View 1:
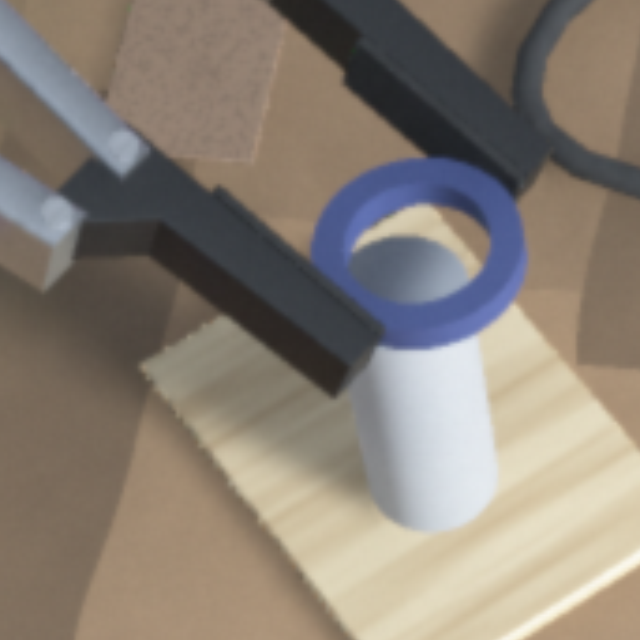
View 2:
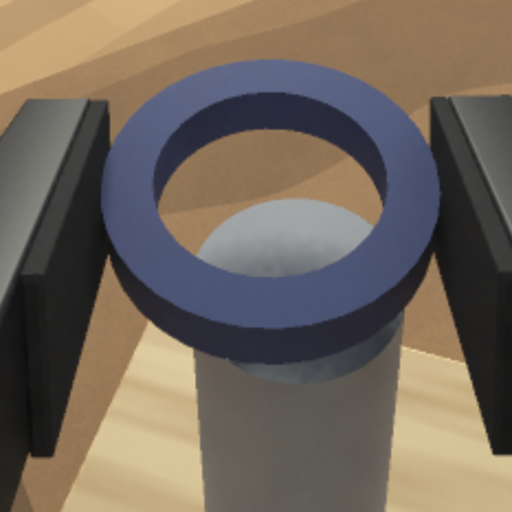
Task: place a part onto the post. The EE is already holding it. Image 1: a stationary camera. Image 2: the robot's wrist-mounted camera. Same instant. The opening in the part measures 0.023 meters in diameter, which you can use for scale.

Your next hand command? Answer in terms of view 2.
Move the part 2.8 mm right and 3.0 mm toward the camera. Then push it straight on.
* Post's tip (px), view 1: (399, 292)
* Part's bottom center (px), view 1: (421, 264)
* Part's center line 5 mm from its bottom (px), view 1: (417, 245)
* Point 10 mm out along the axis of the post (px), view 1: (393, 254)
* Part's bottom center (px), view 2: (270, 214)
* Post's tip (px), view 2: (297, 283)
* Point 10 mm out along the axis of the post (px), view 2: (298, 216)
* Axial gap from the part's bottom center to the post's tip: 6.8 mm
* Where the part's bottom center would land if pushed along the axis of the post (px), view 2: (270, 258)
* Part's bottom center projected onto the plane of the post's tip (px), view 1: (426, 289)
